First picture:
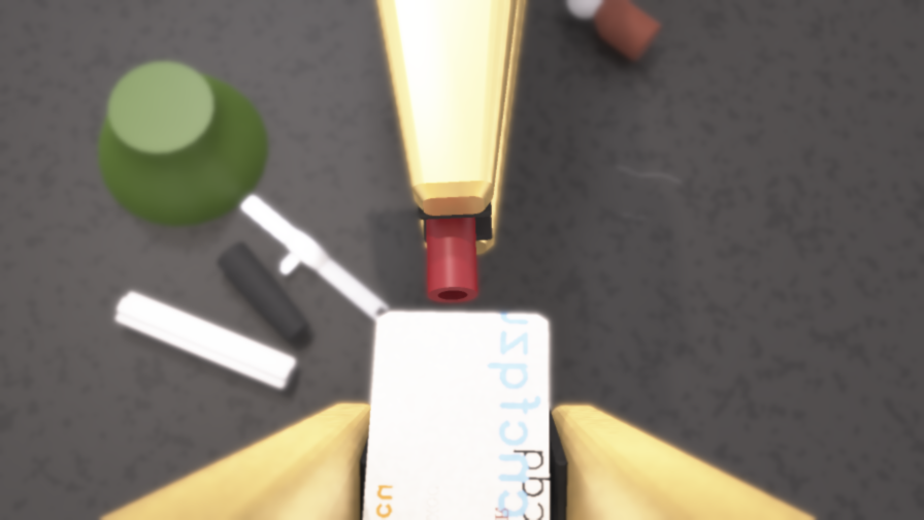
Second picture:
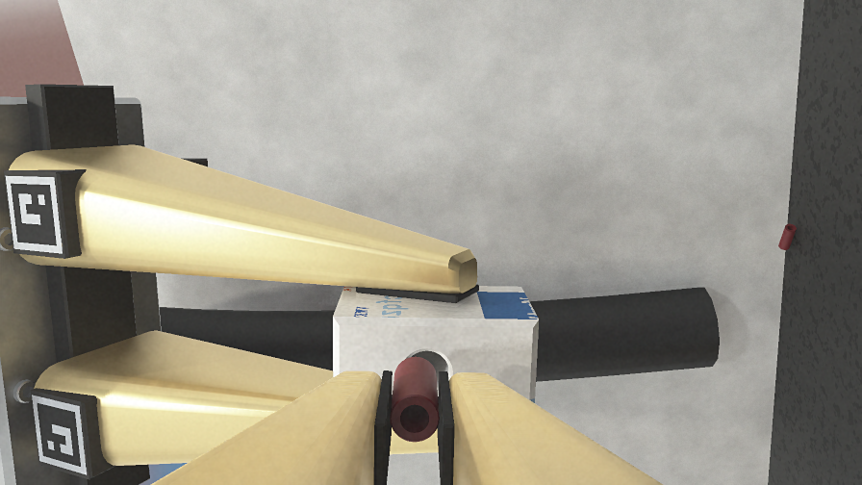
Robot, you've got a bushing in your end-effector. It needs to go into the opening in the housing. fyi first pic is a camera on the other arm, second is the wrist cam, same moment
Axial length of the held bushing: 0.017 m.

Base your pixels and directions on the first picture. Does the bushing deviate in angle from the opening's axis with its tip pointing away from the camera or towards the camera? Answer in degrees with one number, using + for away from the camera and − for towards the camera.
0

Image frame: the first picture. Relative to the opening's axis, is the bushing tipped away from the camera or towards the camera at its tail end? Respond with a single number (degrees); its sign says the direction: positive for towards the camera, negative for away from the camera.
0

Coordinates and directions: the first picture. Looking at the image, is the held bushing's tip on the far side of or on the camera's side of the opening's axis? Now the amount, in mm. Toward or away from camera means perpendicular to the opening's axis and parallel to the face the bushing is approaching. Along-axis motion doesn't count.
camera's side, 2 mm

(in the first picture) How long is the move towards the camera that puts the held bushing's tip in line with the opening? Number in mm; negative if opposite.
-2

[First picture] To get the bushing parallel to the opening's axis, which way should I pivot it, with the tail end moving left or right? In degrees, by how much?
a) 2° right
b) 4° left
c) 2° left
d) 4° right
d

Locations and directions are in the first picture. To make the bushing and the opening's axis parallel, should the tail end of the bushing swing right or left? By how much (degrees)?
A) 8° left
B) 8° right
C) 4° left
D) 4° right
D

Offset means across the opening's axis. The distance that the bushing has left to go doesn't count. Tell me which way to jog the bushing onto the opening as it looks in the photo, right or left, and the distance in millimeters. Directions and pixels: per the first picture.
Right, 2 millimeters
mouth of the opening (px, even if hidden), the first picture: (466, 346)
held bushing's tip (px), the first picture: (452, 295)
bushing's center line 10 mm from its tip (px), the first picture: (450, 223)
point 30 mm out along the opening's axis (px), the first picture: (472, 139)
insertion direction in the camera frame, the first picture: [-0.03, 0.93, -0.36]
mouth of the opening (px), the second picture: (426, 373)
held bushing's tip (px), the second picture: (415, 377)
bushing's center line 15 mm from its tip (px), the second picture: (414, 412)
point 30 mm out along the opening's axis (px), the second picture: (429, 463)
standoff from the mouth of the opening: 6 mm
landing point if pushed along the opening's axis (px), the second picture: (415, 362)
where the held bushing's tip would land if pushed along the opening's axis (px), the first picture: (450, 342)
